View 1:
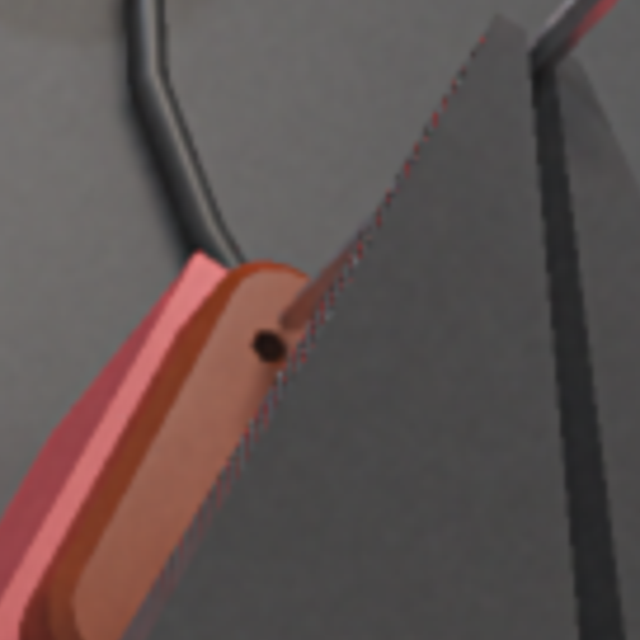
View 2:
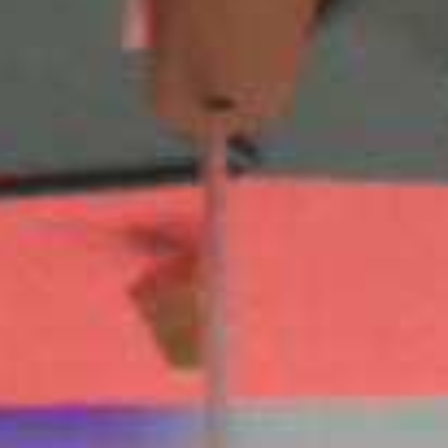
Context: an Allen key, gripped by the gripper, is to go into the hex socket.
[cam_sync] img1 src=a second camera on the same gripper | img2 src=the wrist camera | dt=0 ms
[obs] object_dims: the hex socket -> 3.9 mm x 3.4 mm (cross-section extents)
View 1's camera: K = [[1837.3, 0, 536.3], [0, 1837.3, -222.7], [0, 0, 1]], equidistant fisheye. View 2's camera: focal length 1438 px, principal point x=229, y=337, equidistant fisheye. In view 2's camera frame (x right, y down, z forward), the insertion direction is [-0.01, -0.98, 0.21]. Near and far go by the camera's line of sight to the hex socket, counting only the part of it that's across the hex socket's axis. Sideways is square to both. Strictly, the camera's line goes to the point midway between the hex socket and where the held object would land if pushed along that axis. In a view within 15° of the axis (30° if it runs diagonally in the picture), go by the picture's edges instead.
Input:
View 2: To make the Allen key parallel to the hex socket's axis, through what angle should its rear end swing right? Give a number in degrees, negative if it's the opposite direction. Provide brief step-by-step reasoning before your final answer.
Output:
Tip at x=214, y=129
30 mm back along its center line: x=216, y=386
If it were straight, that would be at x=216, y=386
The difference has a component of 0.0 px left
At about 9.09 px/mm, that's 0.0 / 9.09 = 0.0 mm
Its rear end leans asin(0.0 / 30) = 0° that way
Answer: 0
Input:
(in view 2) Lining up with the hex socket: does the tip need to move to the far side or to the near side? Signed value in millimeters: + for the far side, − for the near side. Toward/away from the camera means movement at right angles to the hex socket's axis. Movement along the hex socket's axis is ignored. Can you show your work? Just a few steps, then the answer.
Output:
View 2: tip at x=214, y=129, hex socket at x=219, y=104
View 1: tip at x=289, y=321, hex socket at x=269, y=347
Let g be the gap along the axis, d the offset away from view 2's camera, and s the offset to the right in view 2
s ≈ -0.6 mm
In view 2 it looks 2.9 mm out along the axis: 0.93 g + 0.36 d = 2.9
In view 1 it looks 3.4 mm out along the axis: 0.55 g + 0.79 d - 0.26 s = 3.4
Solving: g = 2.1 mm, d = 2.6 mm
Answer: -2.6
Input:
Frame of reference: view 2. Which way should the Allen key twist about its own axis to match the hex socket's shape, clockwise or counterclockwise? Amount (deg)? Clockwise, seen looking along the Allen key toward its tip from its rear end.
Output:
Can't tell exactly from this view: somewhere between 38 degrees clockwise and 7 degrees counterclockwise. I'd look again from closer, or from another side.
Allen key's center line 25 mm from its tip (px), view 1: x=392, y=214
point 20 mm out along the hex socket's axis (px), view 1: x=348, y=265
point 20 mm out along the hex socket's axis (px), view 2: x=220, y=274
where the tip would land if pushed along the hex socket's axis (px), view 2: x=214, y=113
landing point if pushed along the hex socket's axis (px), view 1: x=282, y=329
